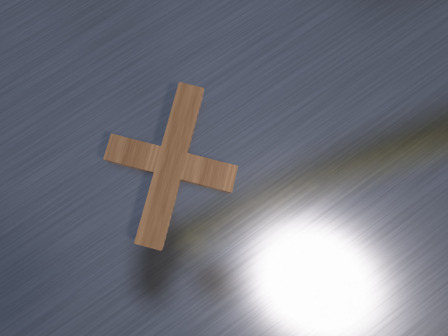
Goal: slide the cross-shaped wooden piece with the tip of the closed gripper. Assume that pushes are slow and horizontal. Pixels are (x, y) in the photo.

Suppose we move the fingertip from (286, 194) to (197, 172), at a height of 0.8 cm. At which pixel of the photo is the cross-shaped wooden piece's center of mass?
(171, 163)

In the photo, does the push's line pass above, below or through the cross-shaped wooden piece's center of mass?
Through it

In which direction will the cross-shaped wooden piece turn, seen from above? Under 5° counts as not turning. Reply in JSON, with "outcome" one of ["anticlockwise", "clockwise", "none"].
{"outcome": "none"}
